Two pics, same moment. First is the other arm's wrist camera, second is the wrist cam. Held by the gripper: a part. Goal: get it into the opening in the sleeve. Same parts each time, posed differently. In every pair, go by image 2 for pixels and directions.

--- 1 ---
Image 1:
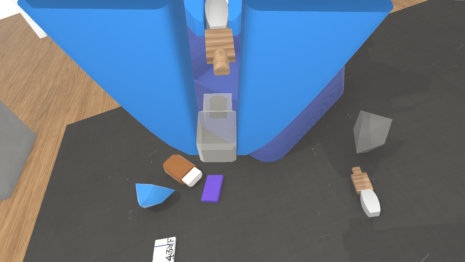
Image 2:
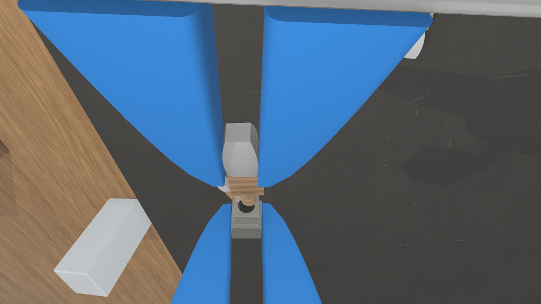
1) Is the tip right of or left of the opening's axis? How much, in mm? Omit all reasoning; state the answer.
Right, 1.3 mm
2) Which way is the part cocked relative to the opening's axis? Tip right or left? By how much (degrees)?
Right, 5 degrees
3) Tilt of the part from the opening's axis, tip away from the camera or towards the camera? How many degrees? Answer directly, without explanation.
0 degrees
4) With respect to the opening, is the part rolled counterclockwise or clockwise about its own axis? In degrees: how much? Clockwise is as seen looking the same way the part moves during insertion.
0 degrees
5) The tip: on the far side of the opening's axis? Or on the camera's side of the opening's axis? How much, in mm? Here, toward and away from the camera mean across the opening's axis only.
Camera's side, 3.0 mm
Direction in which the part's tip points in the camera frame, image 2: [0.02, 0.56, 0.83]

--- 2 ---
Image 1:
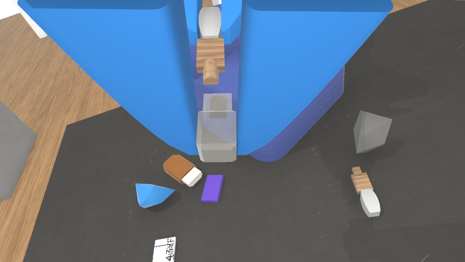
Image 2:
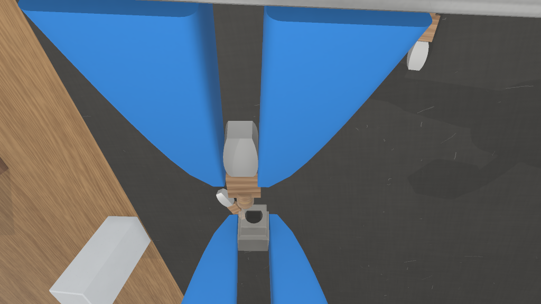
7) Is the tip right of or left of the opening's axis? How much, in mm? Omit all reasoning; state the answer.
Left, 3.4 mm
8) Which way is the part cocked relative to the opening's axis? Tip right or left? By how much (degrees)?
Right, 2 degrees
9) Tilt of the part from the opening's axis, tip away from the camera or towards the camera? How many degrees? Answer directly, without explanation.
0 degrees
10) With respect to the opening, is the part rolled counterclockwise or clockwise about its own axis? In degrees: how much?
0 degrees
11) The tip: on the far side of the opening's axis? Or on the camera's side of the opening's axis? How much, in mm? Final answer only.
Far side, 0.8 mm
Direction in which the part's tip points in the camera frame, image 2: [-0.02, 0.61, 0.80]

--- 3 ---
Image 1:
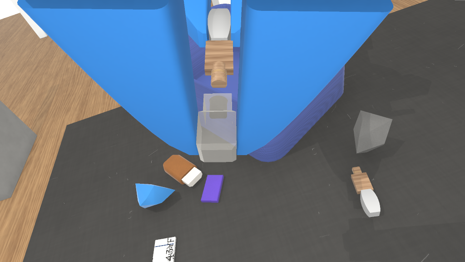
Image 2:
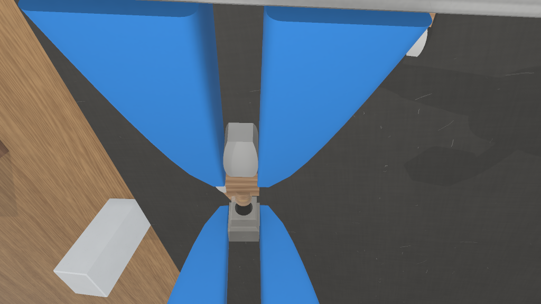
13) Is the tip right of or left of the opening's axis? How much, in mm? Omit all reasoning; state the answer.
0.0 mm
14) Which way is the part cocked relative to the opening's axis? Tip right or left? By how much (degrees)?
0 degrees
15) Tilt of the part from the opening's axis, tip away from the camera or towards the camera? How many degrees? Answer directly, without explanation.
0 degrees
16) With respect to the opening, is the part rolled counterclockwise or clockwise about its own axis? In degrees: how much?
0 degrees
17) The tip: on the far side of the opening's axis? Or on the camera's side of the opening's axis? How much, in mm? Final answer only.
0.0 mm
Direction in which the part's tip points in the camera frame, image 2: [-0.05, 0.56, 0.83]

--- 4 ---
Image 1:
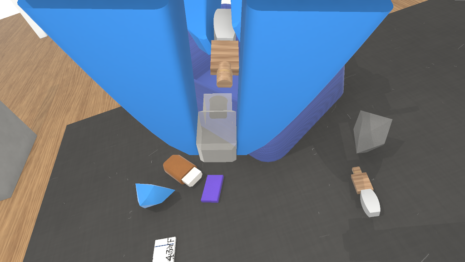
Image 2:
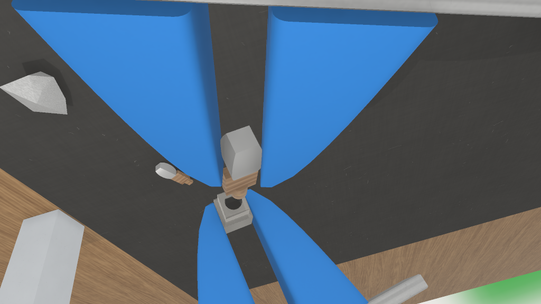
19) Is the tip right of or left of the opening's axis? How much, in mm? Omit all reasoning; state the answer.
Right, 1.9 mm
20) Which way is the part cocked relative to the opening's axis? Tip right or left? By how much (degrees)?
0 degrees
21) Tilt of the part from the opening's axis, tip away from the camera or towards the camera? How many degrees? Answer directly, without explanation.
0 degrees
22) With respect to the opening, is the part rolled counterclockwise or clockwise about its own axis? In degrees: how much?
Counterclockwise, 3 degrees
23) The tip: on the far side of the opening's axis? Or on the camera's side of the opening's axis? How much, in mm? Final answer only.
Far side, 1.3 mm
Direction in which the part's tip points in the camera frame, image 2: [-0.11, 0.45, 0.89]

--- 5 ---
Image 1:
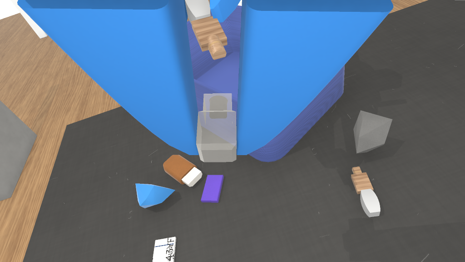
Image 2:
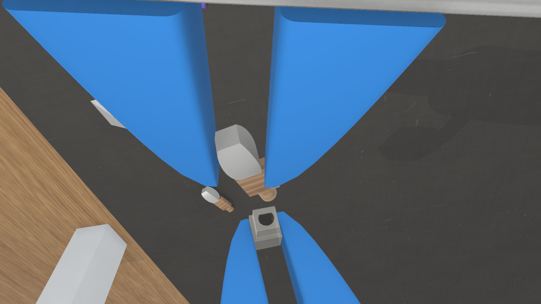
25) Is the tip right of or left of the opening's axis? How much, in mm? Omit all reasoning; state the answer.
0.0 mm
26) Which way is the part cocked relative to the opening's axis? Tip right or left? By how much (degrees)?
Right, 19 degrees
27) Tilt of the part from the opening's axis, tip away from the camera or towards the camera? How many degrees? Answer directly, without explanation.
Away, 6 degrees
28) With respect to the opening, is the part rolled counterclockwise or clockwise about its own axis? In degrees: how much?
0 degrees
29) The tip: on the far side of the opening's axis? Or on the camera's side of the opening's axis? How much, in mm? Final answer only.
0.0 mm
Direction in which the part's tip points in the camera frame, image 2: [0.28, 0.48, 0.83]

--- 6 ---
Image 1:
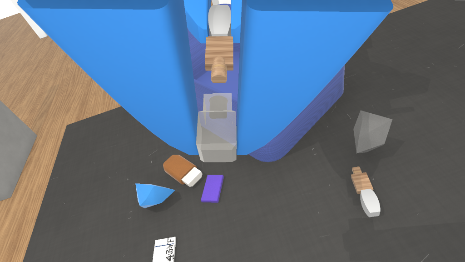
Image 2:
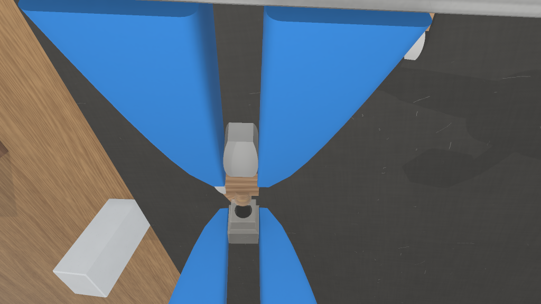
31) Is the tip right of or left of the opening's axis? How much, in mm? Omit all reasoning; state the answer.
0.0 mm
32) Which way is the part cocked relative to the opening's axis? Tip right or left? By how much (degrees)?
0 degrees
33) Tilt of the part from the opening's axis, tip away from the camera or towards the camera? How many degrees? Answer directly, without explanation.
0 degrees
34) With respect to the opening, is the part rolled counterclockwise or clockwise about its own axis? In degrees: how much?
0 degrees
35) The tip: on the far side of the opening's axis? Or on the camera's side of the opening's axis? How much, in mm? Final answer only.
0.0 mm
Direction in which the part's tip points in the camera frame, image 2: [-0.05, 0.56, 0.82]
